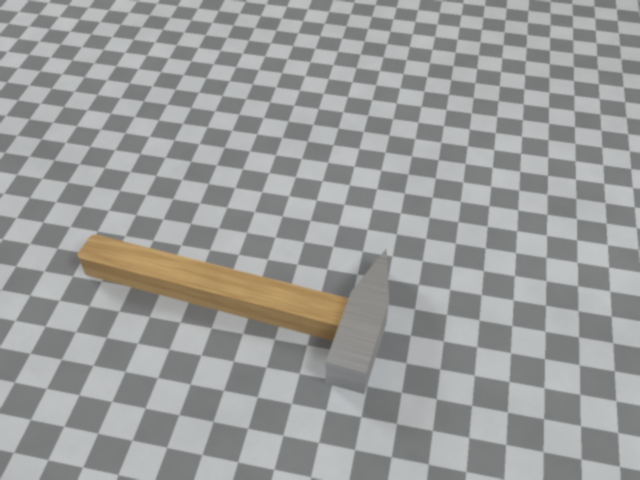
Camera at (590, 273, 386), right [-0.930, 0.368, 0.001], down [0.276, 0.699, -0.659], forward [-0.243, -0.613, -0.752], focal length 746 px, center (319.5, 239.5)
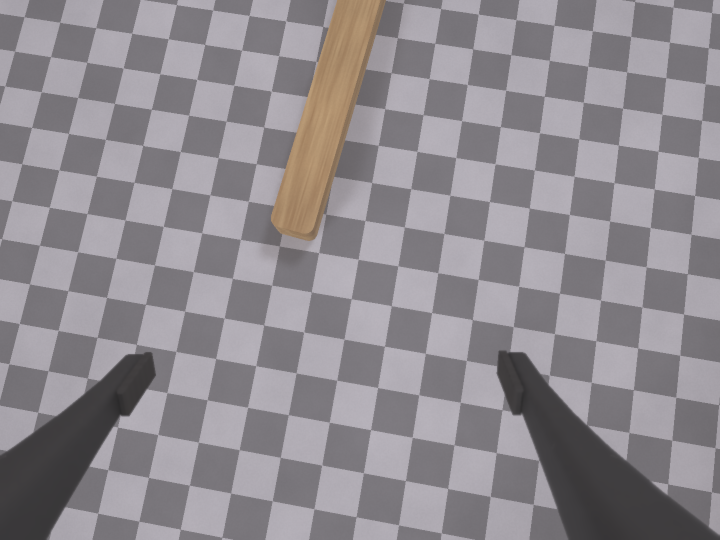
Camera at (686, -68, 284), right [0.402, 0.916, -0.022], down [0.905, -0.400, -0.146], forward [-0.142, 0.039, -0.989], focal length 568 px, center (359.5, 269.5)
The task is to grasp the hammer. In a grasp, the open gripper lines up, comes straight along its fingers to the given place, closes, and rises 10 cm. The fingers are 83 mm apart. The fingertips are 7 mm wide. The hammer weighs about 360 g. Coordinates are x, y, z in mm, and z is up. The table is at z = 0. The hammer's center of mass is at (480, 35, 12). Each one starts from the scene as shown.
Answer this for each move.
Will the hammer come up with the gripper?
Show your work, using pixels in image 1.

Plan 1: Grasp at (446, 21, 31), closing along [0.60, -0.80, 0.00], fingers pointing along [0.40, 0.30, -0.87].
Open fingertips: (329, 243) and (449, 299)
Their height above the table: 31 mm
Way in: clear.
Between the pads: nothing. They close 6 mm short of it.
Answer: No.

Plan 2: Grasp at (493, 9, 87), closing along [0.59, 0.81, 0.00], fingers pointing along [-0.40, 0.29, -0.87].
Open fingertips: (286, 271) and (325, 164)
Their height above the table: 87 mm
Way in: clear.
Between the pads: nothing. They close 71 mm short of it.
Answer: No.
